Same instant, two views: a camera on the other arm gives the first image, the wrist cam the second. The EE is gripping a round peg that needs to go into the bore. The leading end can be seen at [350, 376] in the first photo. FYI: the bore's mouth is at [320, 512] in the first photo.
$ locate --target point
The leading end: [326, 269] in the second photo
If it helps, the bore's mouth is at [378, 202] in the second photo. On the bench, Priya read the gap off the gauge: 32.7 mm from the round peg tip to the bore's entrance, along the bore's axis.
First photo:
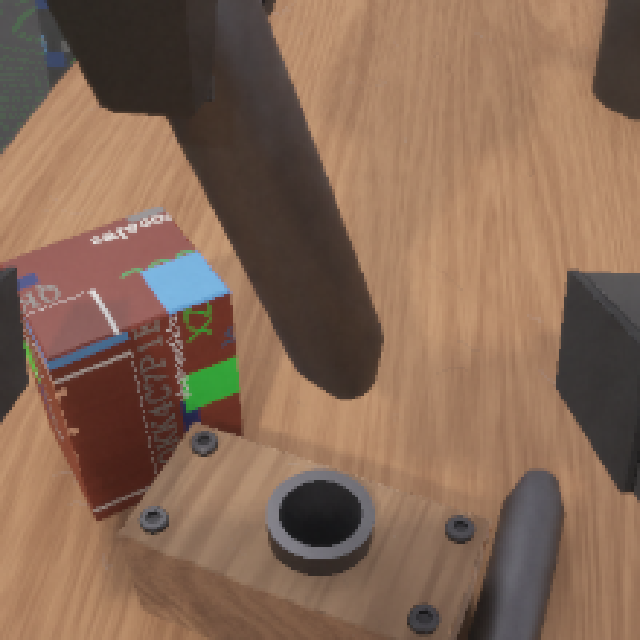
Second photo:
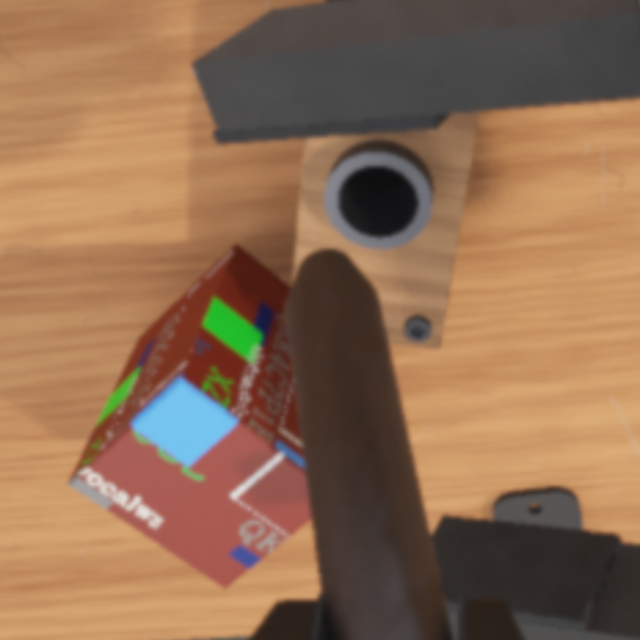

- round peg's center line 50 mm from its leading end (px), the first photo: [255, 157]
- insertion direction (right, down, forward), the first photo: [0.01, 0.68, 0.73]
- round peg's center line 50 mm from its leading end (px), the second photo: [367, 511]
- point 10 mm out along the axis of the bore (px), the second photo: [373, 225]
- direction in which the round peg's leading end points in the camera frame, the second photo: [-0.22, -0.66, 0.72]
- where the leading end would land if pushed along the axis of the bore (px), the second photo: [347, 185]
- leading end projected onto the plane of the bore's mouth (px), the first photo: [345, 493]

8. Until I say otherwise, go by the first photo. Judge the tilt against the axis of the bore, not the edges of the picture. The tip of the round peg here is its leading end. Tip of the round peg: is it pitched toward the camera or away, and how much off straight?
Away, 10°

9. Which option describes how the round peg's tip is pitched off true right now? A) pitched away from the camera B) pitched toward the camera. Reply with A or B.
A

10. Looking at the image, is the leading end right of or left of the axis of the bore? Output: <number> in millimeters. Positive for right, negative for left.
5

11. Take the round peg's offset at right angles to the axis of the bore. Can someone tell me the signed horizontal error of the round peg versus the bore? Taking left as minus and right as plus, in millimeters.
+5 mm

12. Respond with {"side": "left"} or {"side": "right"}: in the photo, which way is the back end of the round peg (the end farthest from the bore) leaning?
{"side": "left"}

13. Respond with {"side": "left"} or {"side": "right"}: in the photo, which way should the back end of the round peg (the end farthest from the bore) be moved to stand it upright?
{"side": "right"}

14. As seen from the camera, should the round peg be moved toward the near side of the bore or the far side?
near

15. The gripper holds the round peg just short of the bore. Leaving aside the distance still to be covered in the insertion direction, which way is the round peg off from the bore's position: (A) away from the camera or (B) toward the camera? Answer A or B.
A
